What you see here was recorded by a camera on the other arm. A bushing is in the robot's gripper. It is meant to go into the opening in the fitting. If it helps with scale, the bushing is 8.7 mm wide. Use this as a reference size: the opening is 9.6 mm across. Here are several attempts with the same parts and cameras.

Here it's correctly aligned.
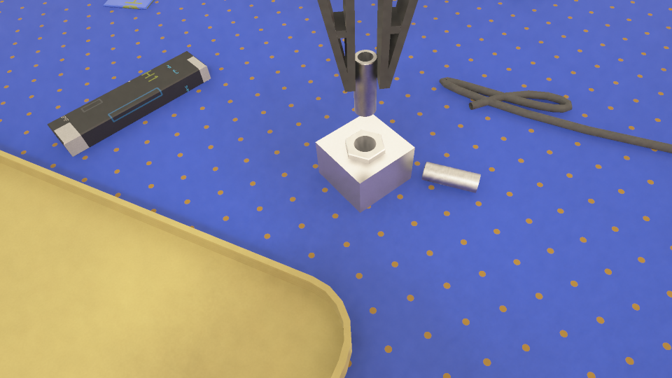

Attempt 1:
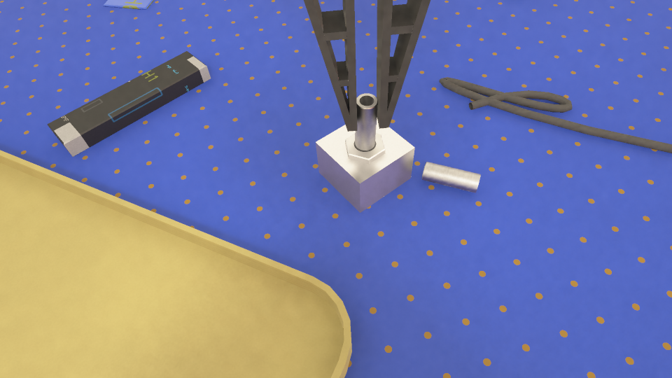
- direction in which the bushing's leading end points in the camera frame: [0.02, 0.57, 0.82]

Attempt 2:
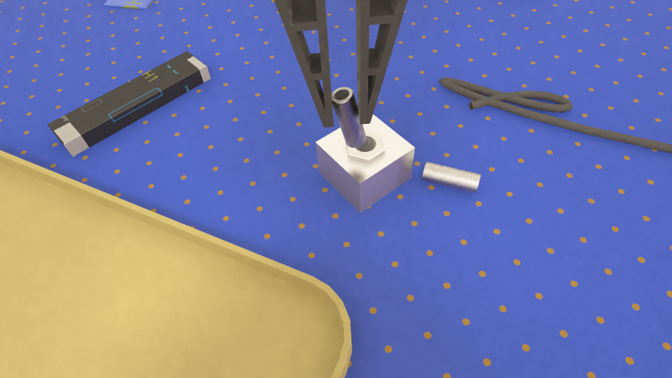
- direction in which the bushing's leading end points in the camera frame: [0.25, 0.58, 0.78]

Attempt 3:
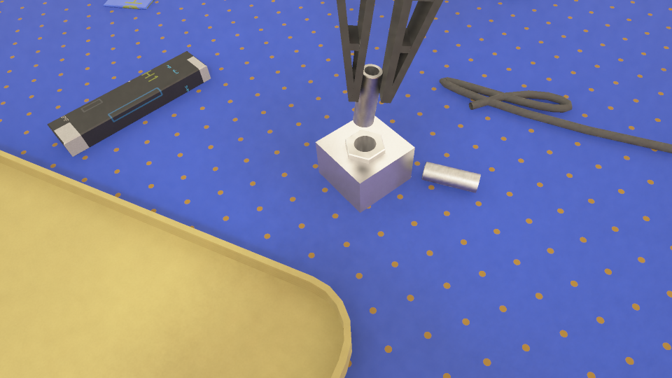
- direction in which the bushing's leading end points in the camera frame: [-0.08, 0.62, 0.78]

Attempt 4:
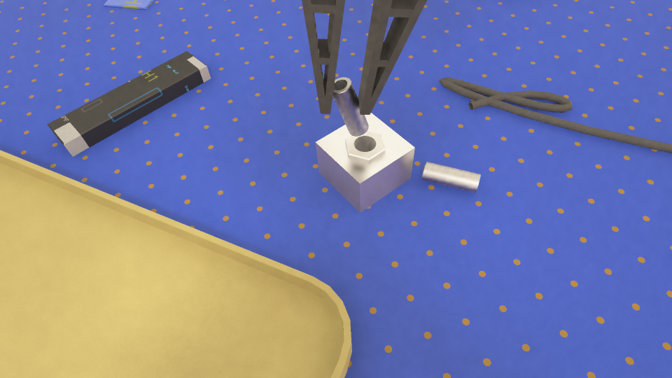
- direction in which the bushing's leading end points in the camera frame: [0.32, 0.55, 0.77]

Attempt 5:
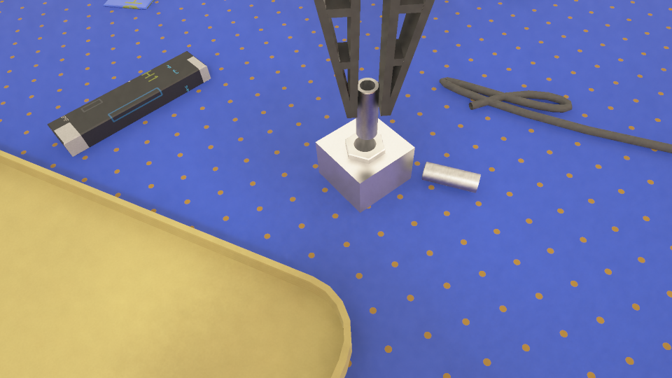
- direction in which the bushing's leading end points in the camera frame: [0.04, 0.58, 0.82]

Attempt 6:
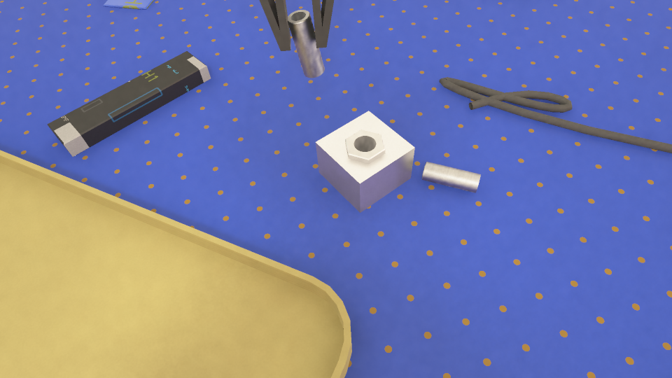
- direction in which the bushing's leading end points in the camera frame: [0.20, 0.60, 0.78]

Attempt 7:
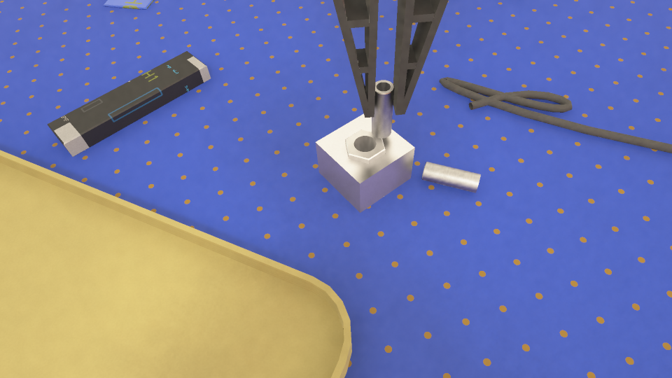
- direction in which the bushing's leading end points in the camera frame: [0.05, 0.61, 0.79]
